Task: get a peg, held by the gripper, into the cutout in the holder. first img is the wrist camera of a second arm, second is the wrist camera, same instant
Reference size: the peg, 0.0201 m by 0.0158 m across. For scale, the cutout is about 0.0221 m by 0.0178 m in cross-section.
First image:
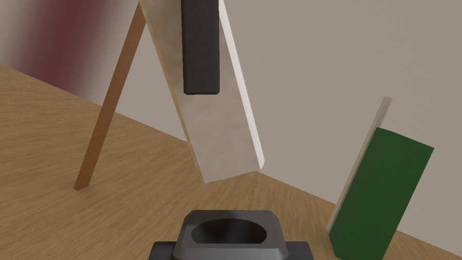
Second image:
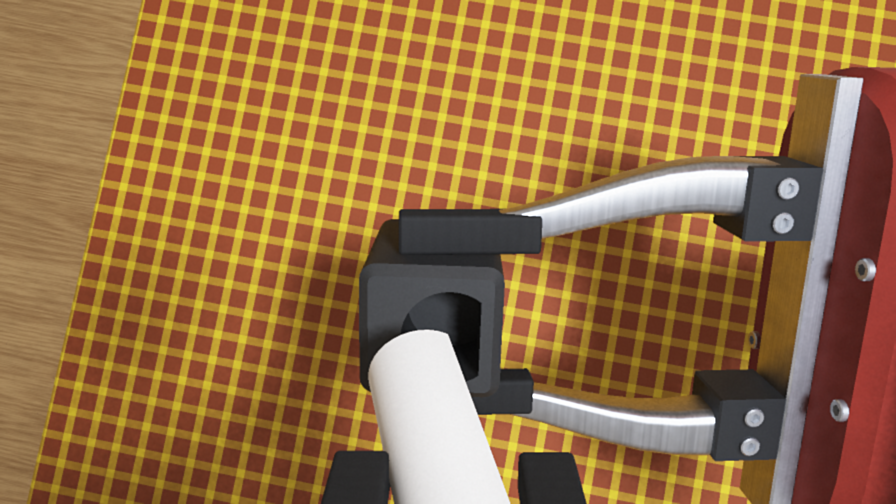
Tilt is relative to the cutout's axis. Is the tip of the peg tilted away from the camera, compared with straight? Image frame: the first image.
Yes

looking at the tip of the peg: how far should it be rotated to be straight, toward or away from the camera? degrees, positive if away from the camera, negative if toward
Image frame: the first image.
-15°

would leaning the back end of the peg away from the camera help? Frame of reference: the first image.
yes

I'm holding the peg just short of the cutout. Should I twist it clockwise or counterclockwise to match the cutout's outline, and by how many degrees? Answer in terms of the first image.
Clockwise, 2 degrees.

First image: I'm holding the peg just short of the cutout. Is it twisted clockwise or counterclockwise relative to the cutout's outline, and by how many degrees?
Counterclockwise, 2 degrees.

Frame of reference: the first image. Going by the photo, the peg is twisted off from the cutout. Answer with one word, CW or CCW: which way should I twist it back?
CW

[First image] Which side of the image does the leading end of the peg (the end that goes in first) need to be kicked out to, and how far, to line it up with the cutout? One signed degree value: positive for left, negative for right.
15°

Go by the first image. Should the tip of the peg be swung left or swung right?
It should be swung left.

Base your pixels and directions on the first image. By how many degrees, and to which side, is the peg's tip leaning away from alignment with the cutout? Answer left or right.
15 degrees, right

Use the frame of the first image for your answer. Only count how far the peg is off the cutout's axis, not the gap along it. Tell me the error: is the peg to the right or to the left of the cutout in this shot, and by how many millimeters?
To the right, 0.9 millimeters

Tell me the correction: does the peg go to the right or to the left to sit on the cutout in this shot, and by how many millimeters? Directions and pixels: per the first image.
To the left, 0.9 millimeters

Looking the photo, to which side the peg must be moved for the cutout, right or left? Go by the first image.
Left

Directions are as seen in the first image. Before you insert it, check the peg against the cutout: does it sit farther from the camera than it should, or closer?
Farther

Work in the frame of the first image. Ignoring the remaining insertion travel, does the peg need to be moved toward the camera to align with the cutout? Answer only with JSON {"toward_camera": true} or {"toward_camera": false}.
{"toward_camera": true}

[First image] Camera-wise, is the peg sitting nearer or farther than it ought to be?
farther
